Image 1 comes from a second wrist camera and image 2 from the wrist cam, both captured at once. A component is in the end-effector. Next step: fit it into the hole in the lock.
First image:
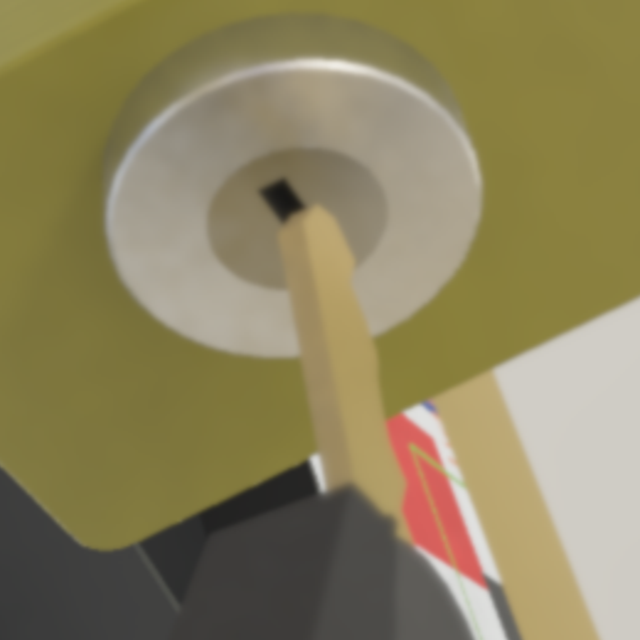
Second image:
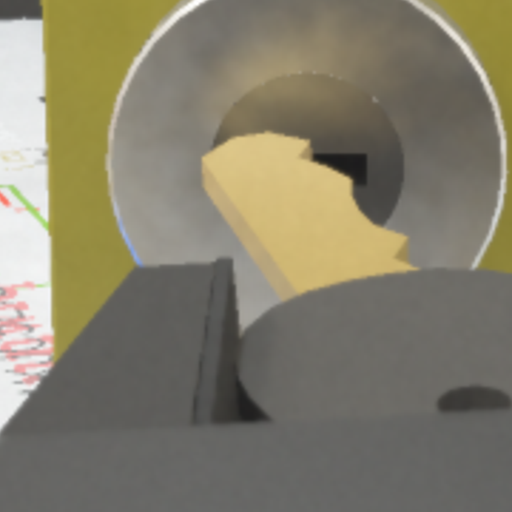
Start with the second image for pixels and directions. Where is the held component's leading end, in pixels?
(251, 149)
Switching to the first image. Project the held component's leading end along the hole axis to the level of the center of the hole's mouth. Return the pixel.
(304, 173)
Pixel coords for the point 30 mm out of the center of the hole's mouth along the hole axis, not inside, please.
(349, 487)
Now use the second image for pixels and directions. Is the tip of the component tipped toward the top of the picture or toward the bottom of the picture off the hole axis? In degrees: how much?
7 deg up
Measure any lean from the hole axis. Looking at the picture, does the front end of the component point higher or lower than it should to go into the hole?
higher
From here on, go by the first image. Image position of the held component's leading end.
(313, 216)
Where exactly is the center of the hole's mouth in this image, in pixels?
(297, 220)
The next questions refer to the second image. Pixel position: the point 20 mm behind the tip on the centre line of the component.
(333, 252)
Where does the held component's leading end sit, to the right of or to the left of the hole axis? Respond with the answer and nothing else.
left
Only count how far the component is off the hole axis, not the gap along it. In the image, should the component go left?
No
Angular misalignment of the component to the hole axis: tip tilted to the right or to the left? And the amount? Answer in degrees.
18 deg left
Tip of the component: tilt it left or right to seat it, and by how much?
Right by 18°
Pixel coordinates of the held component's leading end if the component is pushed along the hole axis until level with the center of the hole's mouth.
(255, 132)
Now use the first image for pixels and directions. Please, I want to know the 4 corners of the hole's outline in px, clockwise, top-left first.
(256, 190), (284, 176), (337, 249), (310, 263)
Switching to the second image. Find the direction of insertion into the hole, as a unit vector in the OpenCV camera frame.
[-0.01, -0.30, 0.95]
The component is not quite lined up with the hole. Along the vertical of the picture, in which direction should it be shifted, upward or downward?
Downward
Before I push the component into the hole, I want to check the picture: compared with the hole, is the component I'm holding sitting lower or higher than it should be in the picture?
higher
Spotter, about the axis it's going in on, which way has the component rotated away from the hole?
Counterclockwise
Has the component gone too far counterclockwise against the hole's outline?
Yes
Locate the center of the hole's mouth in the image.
(307, 168)
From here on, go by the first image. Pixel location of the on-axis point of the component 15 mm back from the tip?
(347, 386)
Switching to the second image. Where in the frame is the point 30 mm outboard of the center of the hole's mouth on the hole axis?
(295, 285)
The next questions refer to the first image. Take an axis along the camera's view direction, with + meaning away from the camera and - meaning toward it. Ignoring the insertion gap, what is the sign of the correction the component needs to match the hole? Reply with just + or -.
+
